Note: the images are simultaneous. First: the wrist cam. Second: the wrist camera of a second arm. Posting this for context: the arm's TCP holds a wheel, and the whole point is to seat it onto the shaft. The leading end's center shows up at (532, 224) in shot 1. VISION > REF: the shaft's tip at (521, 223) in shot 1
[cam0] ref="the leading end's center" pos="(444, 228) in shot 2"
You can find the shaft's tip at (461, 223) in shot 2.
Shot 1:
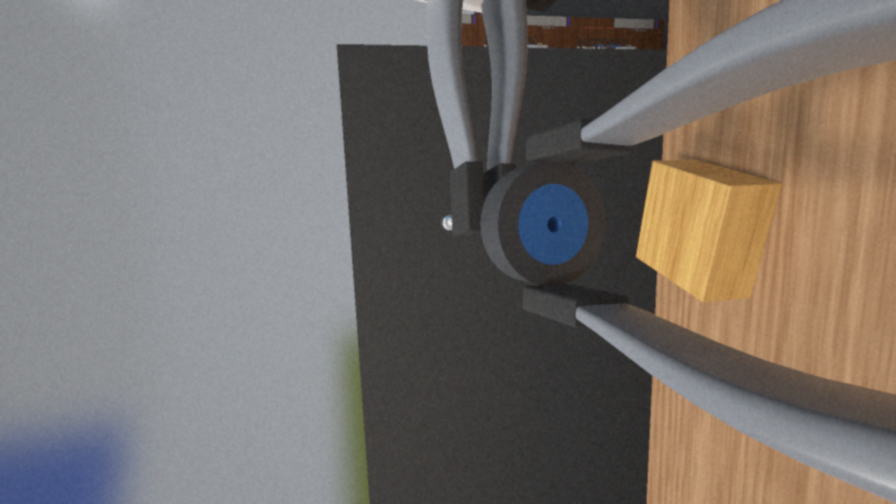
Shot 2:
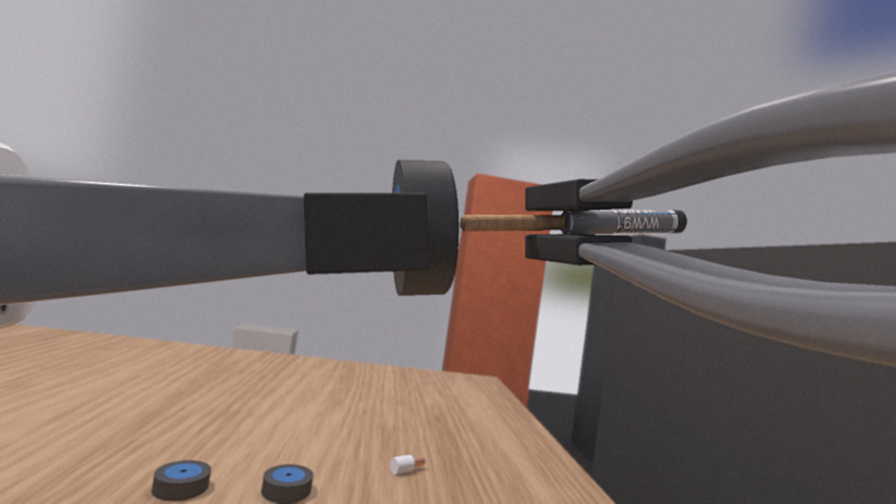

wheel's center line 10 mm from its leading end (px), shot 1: (546, 224)
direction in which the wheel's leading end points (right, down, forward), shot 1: [-0.34, -0.06, 0.94]
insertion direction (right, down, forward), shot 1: [-0.35, -0.06, 0.93]
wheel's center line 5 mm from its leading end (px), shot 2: (429, 228)
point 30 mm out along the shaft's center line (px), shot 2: (370, 224)
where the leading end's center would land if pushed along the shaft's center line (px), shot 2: (461, 228)
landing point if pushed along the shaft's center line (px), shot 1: (524, 224)

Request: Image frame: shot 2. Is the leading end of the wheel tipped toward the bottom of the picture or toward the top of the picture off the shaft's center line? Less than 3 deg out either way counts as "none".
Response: none

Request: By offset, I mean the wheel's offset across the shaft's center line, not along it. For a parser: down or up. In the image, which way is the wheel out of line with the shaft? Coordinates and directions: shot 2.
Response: down
